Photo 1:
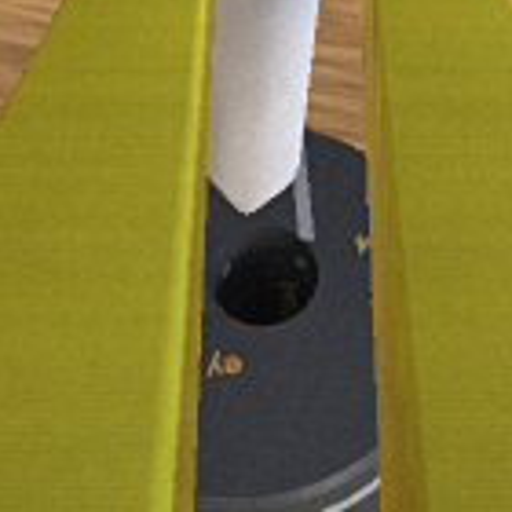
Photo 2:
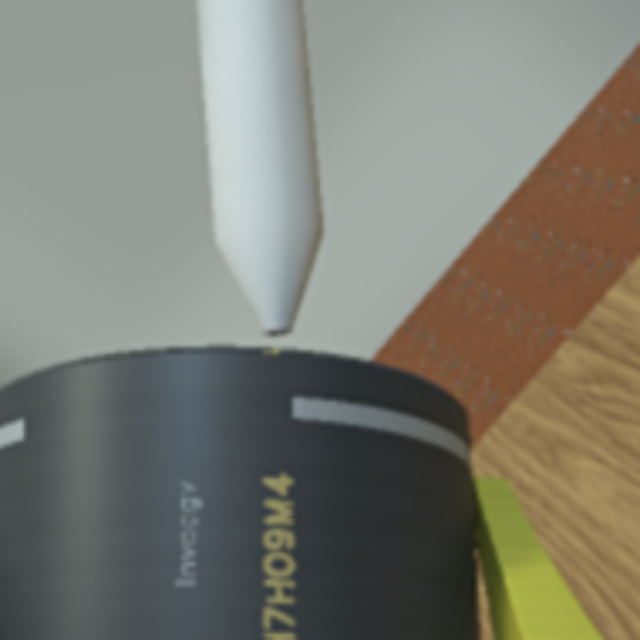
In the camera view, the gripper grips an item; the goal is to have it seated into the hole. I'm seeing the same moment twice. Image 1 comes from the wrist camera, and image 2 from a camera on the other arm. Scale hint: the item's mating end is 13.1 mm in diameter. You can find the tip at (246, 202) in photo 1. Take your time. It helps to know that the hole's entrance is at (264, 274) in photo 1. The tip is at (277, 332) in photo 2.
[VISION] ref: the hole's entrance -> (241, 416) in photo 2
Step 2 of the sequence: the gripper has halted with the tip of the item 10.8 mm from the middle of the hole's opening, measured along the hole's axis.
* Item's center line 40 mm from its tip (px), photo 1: (261, 27)
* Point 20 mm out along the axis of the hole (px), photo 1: (256, 188)
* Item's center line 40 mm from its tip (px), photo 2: (251, 20)
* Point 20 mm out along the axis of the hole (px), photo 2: (240, 256)
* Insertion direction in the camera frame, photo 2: [0.00, 0.95, -0.31]
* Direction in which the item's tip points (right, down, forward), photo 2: [0.07, 0.98, -0.21]
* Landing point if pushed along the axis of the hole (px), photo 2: (279, 420)
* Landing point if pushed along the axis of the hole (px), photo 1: (251, 247)

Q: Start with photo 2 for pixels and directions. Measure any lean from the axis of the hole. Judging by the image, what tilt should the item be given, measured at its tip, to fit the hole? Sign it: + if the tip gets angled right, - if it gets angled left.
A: -4°

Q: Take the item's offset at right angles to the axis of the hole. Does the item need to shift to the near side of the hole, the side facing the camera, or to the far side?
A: near

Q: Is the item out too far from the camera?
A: Yes

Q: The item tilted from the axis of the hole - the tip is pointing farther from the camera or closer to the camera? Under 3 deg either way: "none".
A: Farther

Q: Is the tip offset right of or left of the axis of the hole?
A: Right

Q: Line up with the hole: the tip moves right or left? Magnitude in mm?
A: Left, 4.4 mm
